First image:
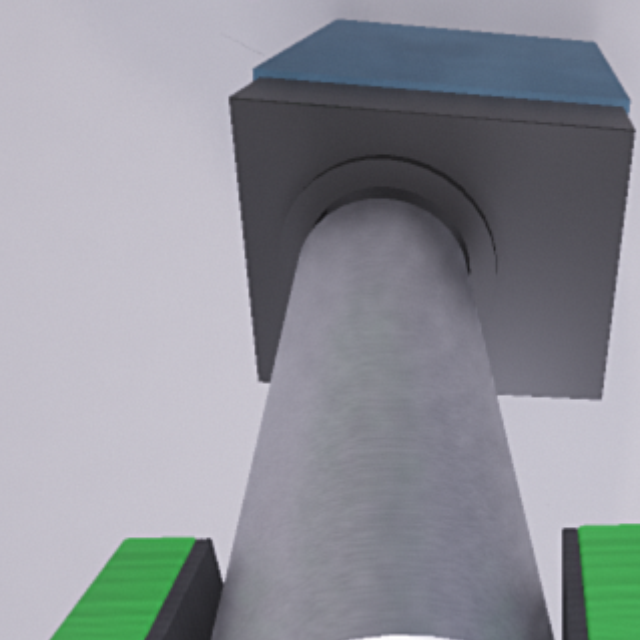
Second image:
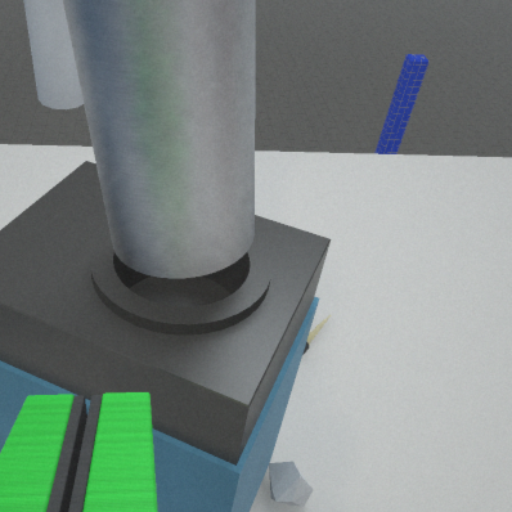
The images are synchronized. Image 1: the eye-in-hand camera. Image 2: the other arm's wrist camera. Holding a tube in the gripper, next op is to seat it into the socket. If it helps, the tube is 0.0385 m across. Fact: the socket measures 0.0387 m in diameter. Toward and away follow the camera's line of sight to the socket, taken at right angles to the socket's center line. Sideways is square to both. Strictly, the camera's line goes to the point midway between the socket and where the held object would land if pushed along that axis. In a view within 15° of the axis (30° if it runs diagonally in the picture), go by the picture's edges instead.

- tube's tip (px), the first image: x=384, y=280
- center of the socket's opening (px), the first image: x=388, y=266
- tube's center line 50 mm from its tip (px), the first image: x=385, y=385
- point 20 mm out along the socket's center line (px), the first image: x=376, y=299
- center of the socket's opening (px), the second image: x=182, y=258
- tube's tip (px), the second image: x=183, y=233
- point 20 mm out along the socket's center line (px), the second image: x=185, y=198
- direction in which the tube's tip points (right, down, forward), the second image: [0.06, 0.74, 0.67]
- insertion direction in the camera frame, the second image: [-0.07, 0.70, 0.71]
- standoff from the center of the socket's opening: 8.7 mm
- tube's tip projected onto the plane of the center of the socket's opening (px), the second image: x=182, y=258
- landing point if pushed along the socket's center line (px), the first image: x=389, y=266
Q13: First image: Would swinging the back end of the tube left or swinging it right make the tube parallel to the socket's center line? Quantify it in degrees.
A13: left, 7°
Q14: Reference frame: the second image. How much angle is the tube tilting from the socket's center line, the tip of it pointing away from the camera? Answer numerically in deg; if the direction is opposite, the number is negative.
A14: -3
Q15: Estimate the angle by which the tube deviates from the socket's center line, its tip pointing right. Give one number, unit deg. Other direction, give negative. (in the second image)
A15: +7
